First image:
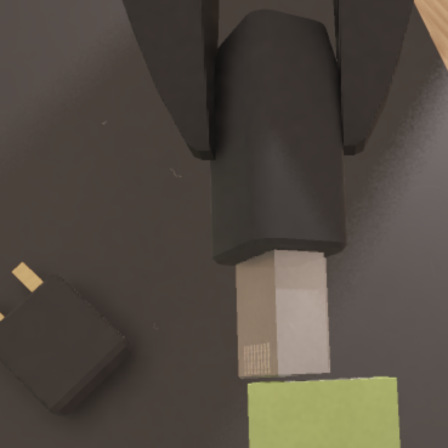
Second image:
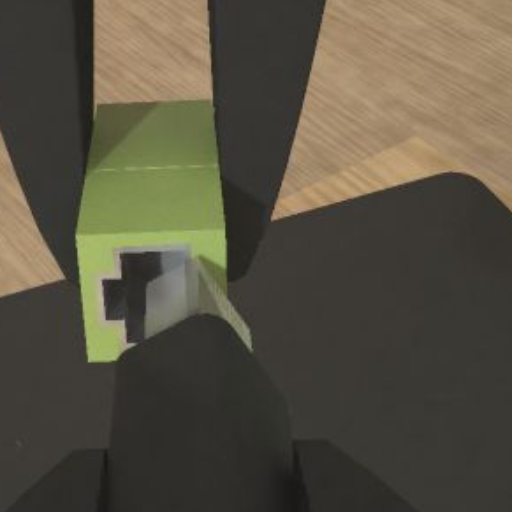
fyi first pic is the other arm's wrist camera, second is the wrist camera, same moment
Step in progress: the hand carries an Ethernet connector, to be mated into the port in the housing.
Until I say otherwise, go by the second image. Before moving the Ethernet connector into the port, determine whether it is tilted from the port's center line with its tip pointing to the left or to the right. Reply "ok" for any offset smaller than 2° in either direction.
ok

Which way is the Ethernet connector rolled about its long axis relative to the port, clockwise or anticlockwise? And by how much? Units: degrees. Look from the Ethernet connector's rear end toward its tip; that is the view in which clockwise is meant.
29° anticlockwise

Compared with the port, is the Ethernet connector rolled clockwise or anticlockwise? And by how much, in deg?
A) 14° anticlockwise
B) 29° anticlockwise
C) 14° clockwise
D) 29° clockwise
B

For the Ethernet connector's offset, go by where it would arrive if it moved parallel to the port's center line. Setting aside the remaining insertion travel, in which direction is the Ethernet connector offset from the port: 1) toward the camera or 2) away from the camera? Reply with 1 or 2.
2

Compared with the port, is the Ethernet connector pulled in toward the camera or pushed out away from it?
Pushed out

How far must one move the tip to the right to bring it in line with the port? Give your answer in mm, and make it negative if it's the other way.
-5.0

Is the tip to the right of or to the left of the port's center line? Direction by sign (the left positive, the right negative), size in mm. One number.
-5.0
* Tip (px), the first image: (281,376)
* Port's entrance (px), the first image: (322,380)
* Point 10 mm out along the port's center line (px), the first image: (319,298)
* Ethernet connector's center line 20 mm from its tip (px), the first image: (276,218)
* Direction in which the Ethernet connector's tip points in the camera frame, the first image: [0.04, 0.99, -0.12]
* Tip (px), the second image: (198,305)
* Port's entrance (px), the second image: (154,297)
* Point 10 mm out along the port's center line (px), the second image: (153,349)
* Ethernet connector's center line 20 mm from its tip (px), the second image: (204,421)
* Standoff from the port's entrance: 0.6 mm
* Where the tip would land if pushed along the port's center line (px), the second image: (198,302)
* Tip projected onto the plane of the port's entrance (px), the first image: (282,381)

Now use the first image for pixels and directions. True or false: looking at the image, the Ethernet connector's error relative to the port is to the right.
False
